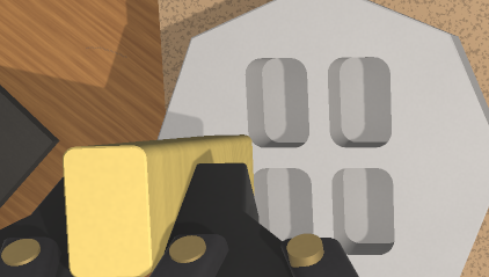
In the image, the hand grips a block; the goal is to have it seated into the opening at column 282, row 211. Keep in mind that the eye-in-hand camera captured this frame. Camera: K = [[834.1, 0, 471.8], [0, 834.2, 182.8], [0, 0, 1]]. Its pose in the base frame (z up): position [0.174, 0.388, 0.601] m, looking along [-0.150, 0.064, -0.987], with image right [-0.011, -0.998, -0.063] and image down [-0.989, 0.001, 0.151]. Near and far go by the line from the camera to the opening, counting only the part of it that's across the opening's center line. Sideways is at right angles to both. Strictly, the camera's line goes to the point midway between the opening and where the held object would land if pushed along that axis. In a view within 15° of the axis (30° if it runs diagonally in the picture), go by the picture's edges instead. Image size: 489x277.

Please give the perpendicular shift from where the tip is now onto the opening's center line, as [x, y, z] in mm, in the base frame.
[-13.1, -2.6, 0.0]

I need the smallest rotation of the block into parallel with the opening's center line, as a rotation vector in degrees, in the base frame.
[-8, -4, 0]

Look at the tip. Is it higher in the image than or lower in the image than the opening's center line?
Higher

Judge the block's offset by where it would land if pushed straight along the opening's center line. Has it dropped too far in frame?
No

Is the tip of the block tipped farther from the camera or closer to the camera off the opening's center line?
Farther

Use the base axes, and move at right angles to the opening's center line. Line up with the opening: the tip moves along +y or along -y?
-y

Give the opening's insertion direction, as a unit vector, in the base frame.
[0.00, 0.00, -1.00]
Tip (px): (228, 175)
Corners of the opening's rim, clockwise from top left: (250, 168), (310, 168), (314, 254), (254, 254)
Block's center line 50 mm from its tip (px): (156, 197)
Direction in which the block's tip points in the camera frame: [-0.07, -0.08, 0.99]
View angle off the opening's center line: 20 degrees
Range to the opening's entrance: 21.0 cm
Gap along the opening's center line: 28.0 mm
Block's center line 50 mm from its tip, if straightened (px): (112, 221)
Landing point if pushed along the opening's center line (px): (269, 158)
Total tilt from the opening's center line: 9 degrees
